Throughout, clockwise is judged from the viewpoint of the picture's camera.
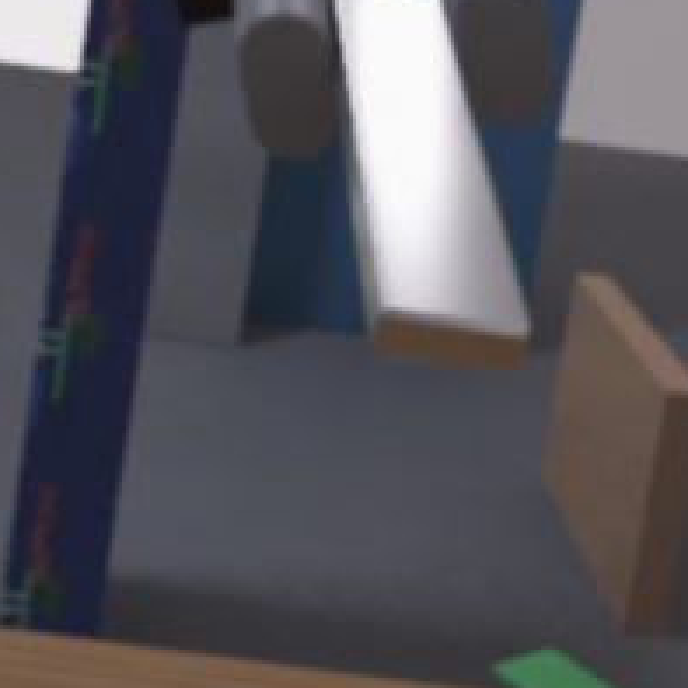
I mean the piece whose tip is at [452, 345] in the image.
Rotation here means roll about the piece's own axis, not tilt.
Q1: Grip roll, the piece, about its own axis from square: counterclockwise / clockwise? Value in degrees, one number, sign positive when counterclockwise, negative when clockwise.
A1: -20
